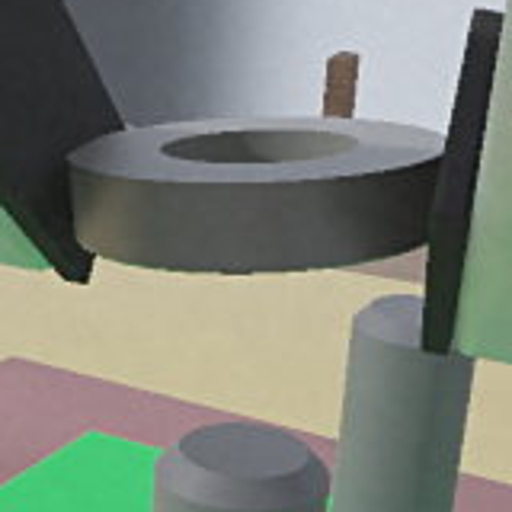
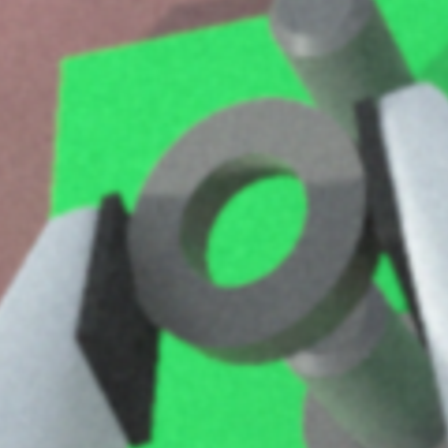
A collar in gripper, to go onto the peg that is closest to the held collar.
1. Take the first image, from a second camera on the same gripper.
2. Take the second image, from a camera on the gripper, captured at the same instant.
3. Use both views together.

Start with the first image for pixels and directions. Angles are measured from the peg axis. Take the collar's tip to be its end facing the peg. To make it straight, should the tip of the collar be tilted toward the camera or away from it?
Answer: The tip should be tilted 2° away from the camera.
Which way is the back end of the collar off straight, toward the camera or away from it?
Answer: Away from the camera, by 2°.
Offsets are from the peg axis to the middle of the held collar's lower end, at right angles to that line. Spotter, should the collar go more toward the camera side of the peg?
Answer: Yes
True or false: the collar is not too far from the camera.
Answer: False
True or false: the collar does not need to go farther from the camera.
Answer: True
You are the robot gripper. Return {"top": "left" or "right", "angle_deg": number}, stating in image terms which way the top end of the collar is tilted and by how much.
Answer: {"top": "left", "angle_deg": 8}
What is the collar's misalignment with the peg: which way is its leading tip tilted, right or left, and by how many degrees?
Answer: Right, 8 degrees
